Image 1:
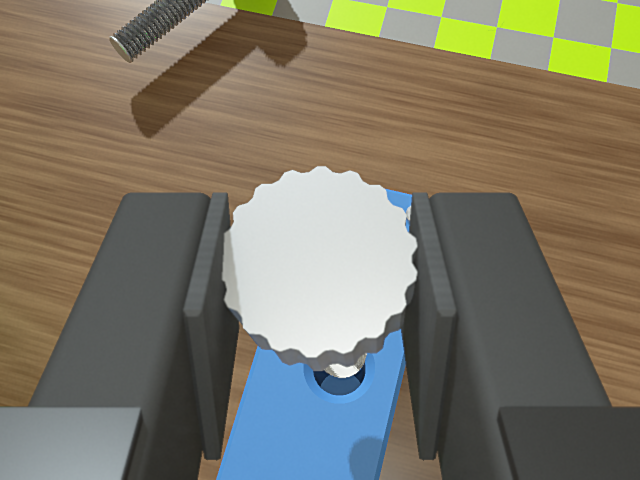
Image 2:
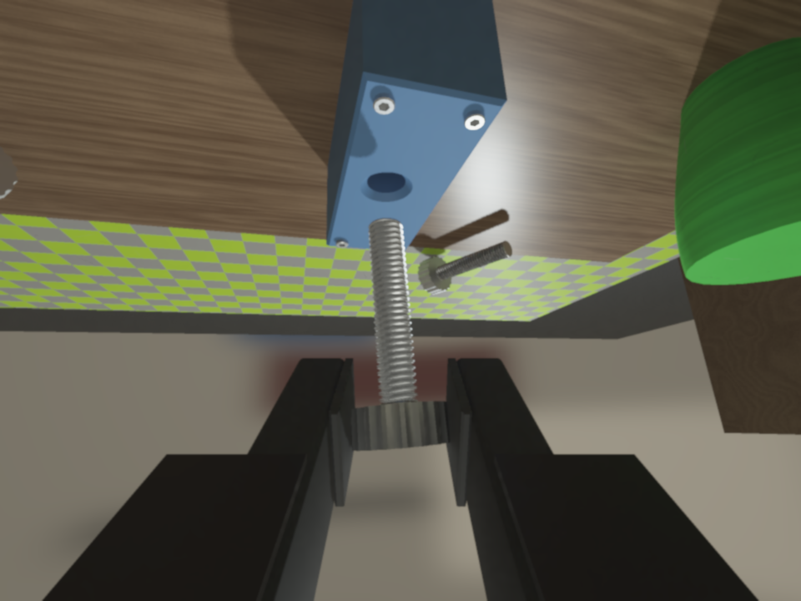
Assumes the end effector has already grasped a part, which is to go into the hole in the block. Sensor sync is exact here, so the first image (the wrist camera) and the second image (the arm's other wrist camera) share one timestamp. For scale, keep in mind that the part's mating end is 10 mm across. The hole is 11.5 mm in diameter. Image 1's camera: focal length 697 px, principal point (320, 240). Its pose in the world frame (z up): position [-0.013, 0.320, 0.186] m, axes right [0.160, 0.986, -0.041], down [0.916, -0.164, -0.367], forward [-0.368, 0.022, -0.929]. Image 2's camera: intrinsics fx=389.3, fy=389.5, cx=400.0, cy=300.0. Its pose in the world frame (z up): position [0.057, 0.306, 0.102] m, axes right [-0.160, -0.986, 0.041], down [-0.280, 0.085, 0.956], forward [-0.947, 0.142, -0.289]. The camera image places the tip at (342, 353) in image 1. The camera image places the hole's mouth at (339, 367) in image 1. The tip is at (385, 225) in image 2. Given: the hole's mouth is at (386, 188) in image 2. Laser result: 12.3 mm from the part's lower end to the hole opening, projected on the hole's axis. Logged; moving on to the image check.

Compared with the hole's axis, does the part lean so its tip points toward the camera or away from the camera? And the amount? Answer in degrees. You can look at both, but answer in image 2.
away, 1 degree

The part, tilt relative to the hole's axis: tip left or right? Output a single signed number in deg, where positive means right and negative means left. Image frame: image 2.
-2

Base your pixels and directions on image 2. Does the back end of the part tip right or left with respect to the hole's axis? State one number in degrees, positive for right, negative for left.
2
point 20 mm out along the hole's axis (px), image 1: (337, 346)
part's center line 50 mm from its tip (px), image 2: (399, 405)
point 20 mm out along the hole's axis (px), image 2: (388, 250)
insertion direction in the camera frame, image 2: [-0.04, -0.96, 0.29]
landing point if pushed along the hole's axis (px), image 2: (383, 188)
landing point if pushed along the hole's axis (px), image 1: (342, 366)

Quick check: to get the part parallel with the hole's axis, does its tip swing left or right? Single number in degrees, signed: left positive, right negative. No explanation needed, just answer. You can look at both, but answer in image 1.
2

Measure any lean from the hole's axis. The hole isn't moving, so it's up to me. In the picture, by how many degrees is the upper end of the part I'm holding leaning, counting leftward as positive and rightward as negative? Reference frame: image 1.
2°
